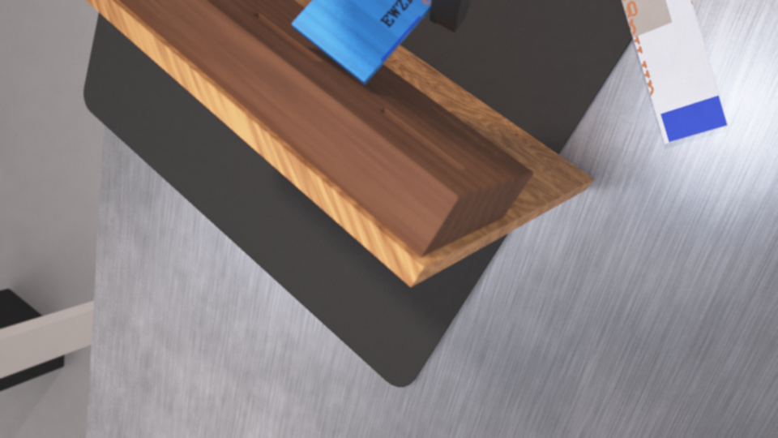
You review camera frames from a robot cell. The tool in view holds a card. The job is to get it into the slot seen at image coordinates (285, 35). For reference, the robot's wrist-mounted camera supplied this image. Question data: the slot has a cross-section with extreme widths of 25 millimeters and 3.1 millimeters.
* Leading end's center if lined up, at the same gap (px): (289, 24)
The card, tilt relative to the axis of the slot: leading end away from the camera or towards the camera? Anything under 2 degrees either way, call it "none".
Towards
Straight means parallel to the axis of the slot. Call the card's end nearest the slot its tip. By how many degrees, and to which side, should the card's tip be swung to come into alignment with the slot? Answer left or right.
18 degrees, right
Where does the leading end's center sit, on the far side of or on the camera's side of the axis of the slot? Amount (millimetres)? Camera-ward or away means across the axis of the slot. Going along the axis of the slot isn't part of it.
10.2 mm to the camera's side
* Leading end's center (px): (327, 54)
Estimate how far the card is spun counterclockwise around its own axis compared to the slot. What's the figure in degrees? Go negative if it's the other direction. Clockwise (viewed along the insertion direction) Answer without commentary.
+13
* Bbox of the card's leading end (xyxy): [291, 24, 364, 85]
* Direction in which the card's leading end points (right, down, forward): [-0.64, 0.76, -0.10]
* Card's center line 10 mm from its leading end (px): (353, 25)
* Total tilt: 34 degrees
